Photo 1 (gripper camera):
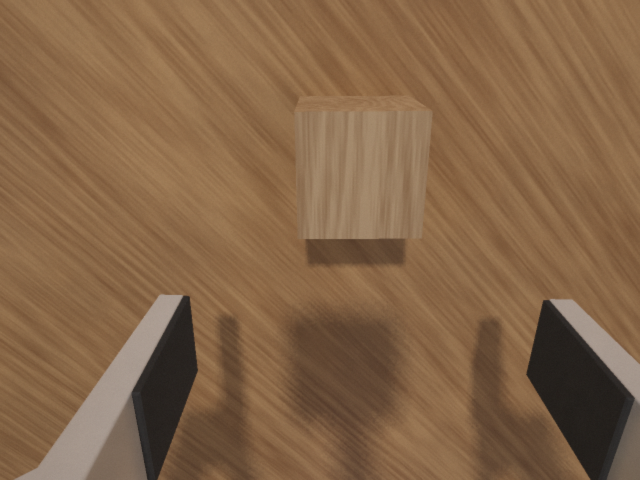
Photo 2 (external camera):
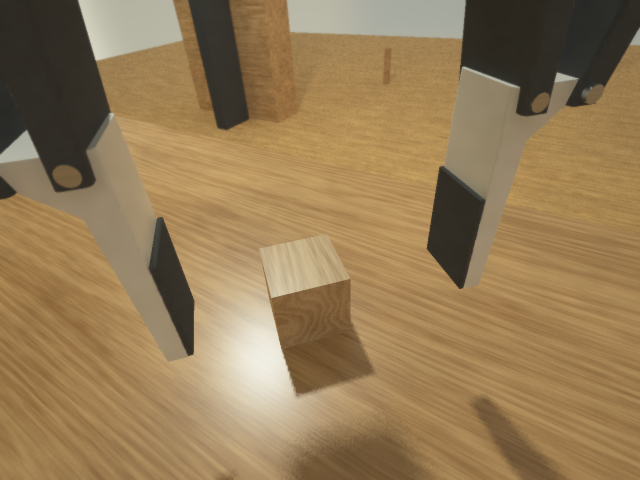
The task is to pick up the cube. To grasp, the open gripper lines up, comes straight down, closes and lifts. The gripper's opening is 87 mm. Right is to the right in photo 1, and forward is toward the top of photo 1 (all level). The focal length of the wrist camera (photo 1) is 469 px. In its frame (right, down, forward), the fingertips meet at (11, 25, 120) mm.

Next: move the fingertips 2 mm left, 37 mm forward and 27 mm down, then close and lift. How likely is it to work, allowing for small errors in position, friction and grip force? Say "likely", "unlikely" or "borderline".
likely

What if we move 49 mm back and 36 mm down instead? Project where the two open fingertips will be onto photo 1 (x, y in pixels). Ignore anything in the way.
(232, 390) and (469, 393)

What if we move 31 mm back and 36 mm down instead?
(228, 348) and (475, 350)

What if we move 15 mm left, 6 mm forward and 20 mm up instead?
(97, 366) and (507, 371)

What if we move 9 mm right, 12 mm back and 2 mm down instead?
(235, 366) and (557, 369)

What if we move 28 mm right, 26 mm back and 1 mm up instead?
(306, 416) and (622, 420)

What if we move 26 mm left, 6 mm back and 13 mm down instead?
(116, 325) and (419, 328)
